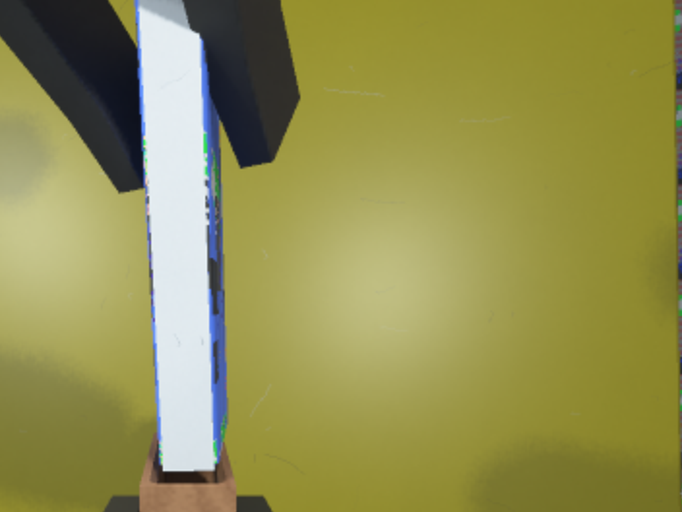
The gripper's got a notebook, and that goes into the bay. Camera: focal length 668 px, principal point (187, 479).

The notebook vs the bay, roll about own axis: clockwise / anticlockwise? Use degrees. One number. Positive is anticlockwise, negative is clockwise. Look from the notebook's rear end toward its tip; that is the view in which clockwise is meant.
-5
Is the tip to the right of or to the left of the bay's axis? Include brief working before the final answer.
Tip at (198, 444), bay at (187, 454)
Gap along the axis ≈ 2.6 mm
Pushed straight in, it lands at (198, 454)
Its miss has a component of 10.8 px to the right
Scale that way ≈ 3.78 px/mm
Offset = 10.8 / 3.78 = 2.9 mm
Answer: right
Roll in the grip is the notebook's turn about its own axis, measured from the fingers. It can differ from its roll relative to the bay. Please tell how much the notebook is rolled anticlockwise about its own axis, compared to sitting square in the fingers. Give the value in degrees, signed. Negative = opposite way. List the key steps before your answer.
Across its tip, its midline runs from (177, 445) to (220, 444)
Square in the fingers, that would run from (180, 443) to (217, 446)
So it's rolled about 26° anticlockwise
Answer: +26
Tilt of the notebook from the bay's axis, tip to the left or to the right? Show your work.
Tip at (198, 444)
50 mm back along its center line: (191, 244)
If it were straight, that would be at (199, 244)
The difference has a component of 8.5 px to the left
At about 4.07 px/mm, that's 8.5 / 4.07 = 2.1 mm
Its rear end leans asin(2.1 / 50) = 2° that way, so its tip points to the right
Answer: right
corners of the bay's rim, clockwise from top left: (164, 434), (211, 434), (219, 482), (155, 482)
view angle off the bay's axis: 78°
